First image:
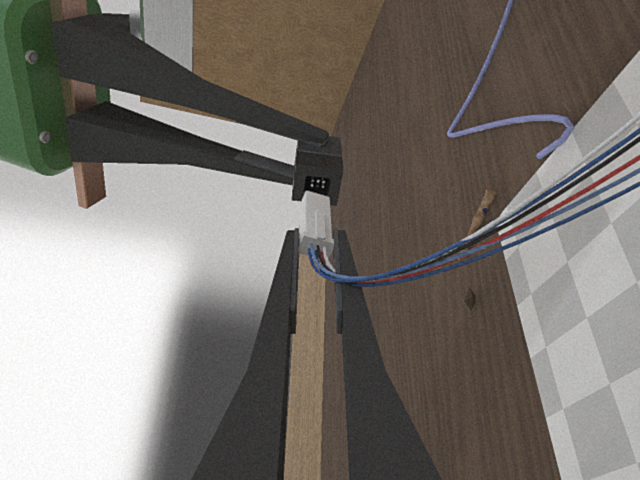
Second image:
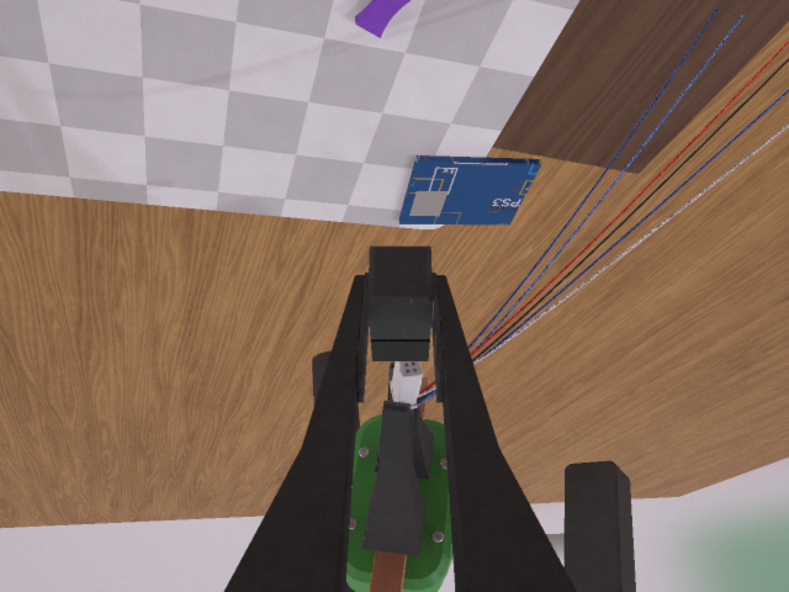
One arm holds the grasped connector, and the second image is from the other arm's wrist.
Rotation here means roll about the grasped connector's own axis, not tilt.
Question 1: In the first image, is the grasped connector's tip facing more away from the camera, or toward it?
away
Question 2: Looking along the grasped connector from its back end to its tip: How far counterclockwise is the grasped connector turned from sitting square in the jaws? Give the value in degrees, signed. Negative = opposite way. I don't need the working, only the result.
-19.8
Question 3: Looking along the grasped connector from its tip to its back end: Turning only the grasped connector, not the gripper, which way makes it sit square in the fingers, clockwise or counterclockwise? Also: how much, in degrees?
clockwise, 19.8 degrees
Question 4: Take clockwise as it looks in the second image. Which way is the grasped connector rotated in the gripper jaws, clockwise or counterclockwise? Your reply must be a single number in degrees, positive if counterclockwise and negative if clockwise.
19.8
